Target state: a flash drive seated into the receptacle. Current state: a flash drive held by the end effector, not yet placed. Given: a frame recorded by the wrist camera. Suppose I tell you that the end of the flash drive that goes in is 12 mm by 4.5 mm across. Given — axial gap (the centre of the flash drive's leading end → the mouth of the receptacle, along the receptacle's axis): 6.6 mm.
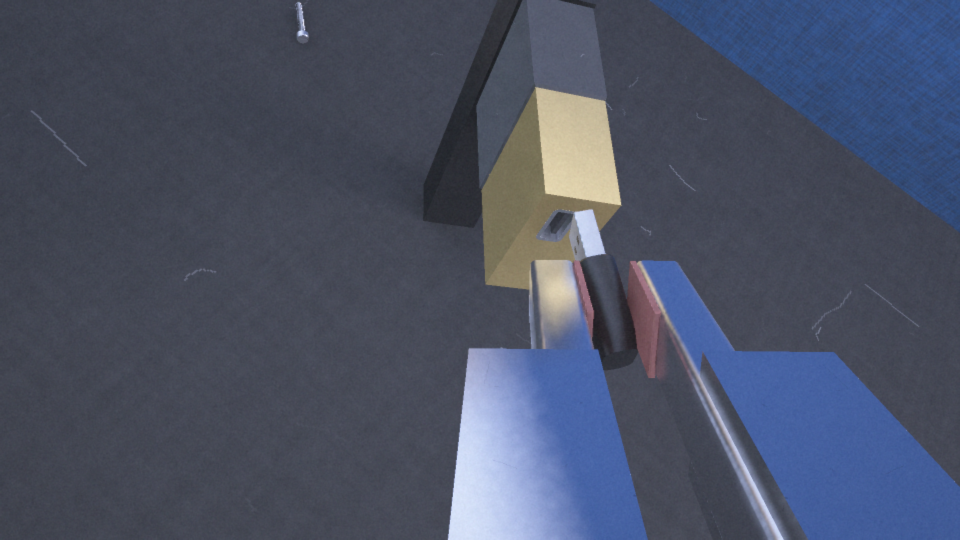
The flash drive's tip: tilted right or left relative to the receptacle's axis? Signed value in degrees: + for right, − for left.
-8
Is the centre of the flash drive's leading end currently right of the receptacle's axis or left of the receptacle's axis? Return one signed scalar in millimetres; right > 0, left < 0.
5.6
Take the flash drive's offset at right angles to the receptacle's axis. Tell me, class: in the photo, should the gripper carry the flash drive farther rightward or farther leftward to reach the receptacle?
It should carry it farther leftward.
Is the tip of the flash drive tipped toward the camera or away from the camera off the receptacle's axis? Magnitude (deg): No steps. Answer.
Toward, 5°
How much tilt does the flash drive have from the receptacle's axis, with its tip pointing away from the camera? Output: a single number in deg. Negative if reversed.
-5
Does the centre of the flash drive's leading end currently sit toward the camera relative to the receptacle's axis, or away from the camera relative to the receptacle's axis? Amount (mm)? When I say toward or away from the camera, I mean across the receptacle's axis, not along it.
Toward, 10.9 mm
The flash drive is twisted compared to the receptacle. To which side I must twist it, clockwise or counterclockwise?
Clockwise
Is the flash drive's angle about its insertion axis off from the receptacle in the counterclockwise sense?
Yes.
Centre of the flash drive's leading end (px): (580, 222)
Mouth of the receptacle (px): (557, 226)
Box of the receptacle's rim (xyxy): [539, 211, 576, 239]
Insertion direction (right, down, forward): [-0.03, -0.87, 0.49]
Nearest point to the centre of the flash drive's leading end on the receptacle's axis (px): (559, 248)
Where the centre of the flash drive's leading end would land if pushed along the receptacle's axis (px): (577, 199)
